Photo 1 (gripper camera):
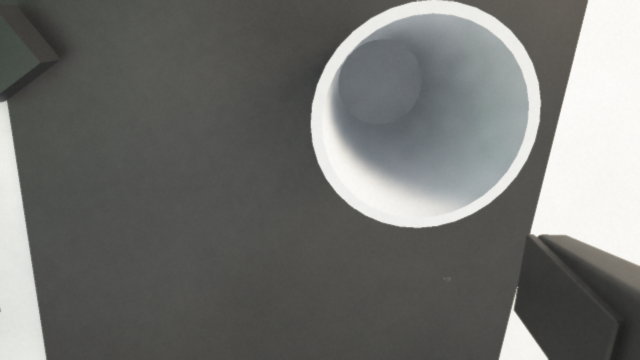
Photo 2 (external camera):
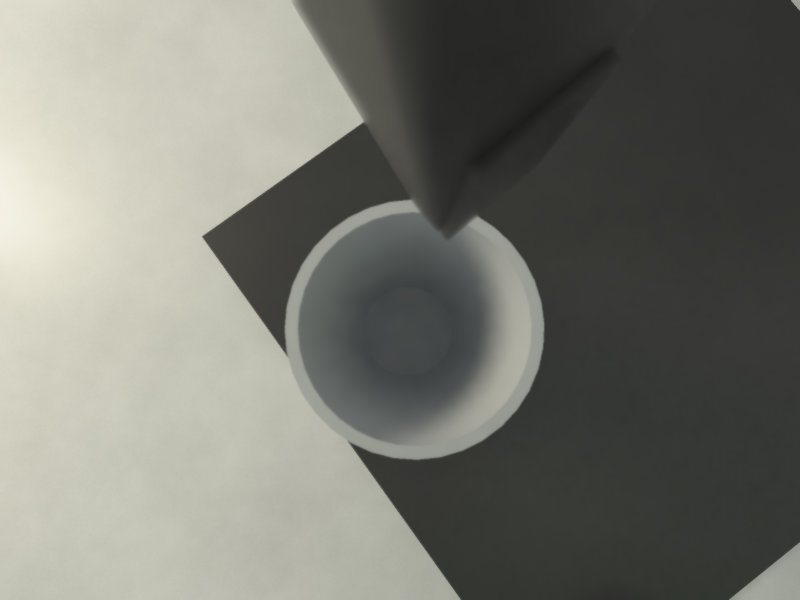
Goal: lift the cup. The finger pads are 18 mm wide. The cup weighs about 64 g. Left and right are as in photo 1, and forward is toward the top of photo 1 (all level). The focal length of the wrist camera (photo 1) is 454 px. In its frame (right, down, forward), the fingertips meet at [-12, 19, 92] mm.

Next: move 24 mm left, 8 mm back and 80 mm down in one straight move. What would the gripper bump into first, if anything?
The cup
